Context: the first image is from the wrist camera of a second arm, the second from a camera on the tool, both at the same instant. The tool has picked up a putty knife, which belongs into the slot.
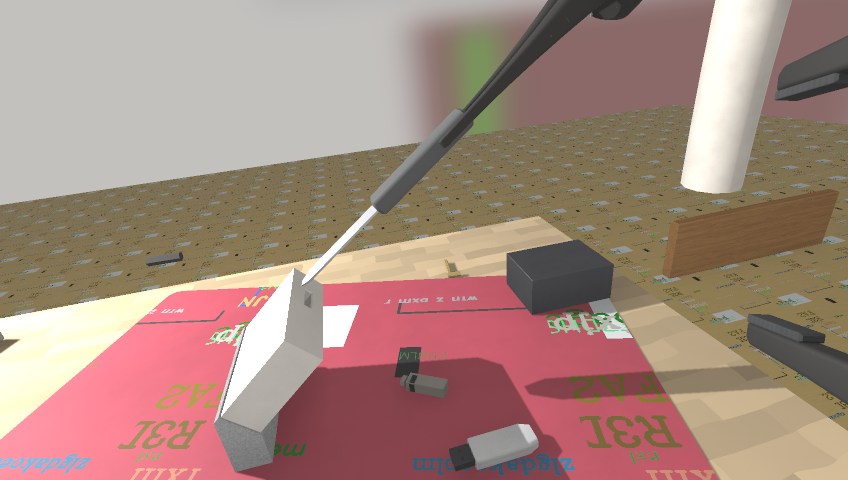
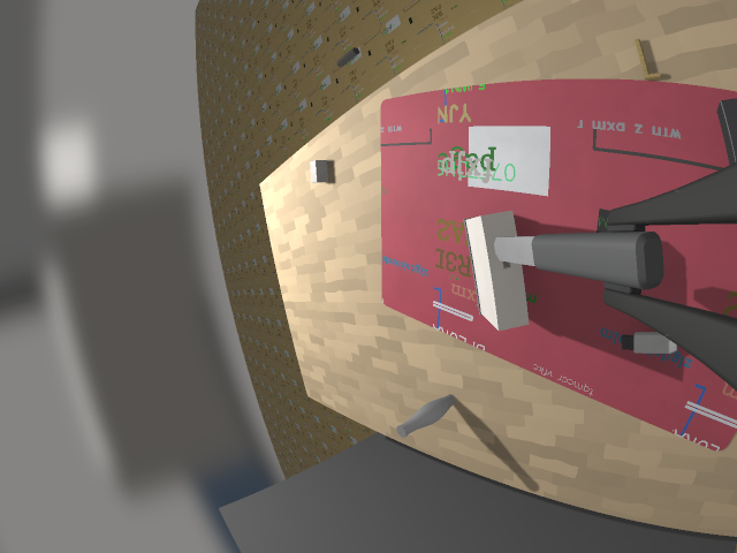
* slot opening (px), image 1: (308, 298)
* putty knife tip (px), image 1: (302, 283)
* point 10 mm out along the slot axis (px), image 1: (317, 287)
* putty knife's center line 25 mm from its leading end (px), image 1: (327, 258)
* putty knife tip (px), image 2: (495, 248)
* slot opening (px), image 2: (505, 254)
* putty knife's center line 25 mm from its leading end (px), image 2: (508, 249)
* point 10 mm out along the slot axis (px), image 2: (509, 255)
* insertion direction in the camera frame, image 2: [0.10, -0.11, 0.99]
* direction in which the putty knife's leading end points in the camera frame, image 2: [0.02, -0.10, 0.99]
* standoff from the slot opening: 0.4 cm
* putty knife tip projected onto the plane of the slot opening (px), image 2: (493, 248)
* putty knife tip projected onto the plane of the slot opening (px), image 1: (298, 288)

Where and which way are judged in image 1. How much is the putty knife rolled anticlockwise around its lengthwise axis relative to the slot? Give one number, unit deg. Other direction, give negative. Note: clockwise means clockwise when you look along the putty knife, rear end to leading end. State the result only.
-0.6

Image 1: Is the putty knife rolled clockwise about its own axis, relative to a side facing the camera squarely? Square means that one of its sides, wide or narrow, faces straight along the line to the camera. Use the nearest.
no

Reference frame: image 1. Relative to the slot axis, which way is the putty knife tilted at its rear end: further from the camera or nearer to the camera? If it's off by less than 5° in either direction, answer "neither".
neither

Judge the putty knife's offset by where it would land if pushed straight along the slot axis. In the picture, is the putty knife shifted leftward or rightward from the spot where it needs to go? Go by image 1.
It's shifted leftward.

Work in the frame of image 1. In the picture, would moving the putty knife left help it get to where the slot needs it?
No

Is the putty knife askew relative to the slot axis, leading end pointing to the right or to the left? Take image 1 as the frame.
left

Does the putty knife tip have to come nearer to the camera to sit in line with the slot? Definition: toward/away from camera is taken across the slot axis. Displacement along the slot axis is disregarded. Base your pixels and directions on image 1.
yes

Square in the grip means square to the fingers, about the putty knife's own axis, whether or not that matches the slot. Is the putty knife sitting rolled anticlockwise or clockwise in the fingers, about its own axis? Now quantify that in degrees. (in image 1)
12.9° anticlockwise

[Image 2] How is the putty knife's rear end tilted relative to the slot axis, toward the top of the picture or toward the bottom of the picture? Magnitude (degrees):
1.4° up

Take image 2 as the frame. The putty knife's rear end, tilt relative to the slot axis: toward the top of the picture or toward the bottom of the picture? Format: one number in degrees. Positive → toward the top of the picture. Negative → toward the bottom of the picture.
+1.4
